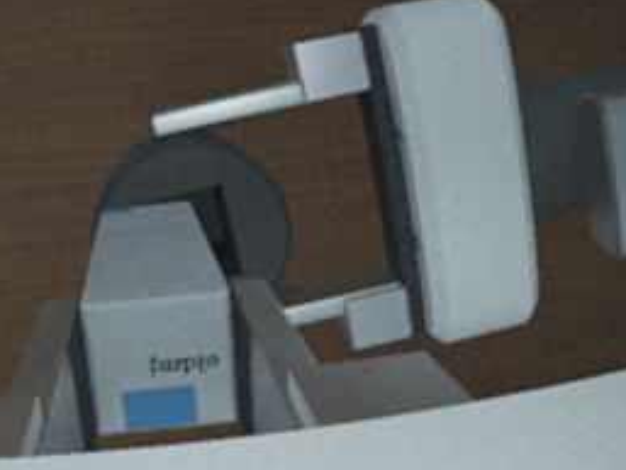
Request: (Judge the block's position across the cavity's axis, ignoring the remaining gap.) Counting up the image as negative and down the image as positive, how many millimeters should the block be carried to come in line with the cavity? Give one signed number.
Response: -1.3 mm
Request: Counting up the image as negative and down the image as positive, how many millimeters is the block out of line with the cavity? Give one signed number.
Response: +1.3 mm
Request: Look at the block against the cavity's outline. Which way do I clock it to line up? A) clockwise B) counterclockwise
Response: B
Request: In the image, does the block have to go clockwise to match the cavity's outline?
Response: No.
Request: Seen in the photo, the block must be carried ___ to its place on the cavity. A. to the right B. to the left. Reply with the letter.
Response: A
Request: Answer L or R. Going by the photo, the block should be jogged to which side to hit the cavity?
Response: R
